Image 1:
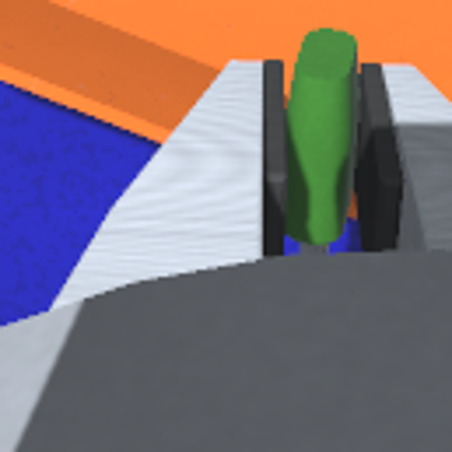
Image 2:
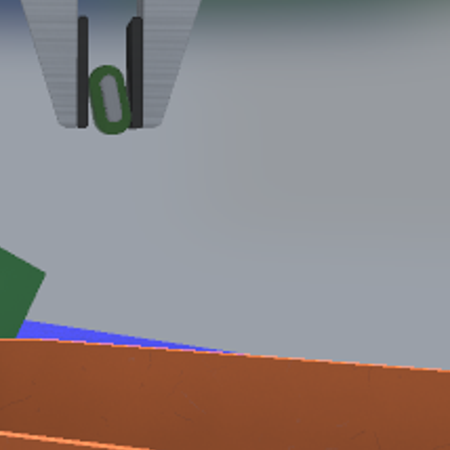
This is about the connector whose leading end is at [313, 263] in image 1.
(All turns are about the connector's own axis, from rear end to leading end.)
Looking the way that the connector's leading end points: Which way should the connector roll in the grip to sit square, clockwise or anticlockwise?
Anticlockwise
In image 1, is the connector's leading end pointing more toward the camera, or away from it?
Away
